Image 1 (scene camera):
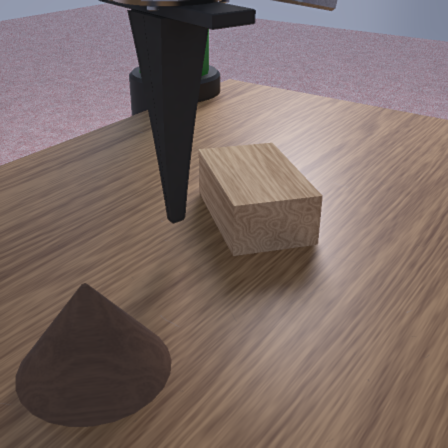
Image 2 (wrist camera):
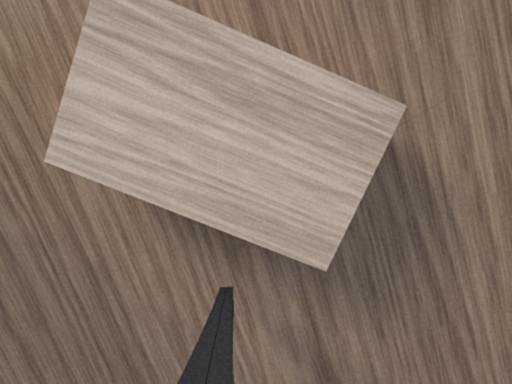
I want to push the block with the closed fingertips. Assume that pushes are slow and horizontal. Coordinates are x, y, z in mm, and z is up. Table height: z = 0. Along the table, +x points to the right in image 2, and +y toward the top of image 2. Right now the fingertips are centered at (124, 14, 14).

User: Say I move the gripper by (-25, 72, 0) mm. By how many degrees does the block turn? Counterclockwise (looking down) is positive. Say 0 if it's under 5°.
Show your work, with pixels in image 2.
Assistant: The push goes from (227, 296) to (136, 71).
In image 2, it goes mostly up.
The center of mass is at (227, 131).
The push's line passes left of the center of mass.
Pushing up, left of the center of mass, turns it clockwise.
Answer: -35

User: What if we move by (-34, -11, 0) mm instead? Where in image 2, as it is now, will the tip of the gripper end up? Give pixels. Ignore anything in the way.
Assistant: (129, 326)
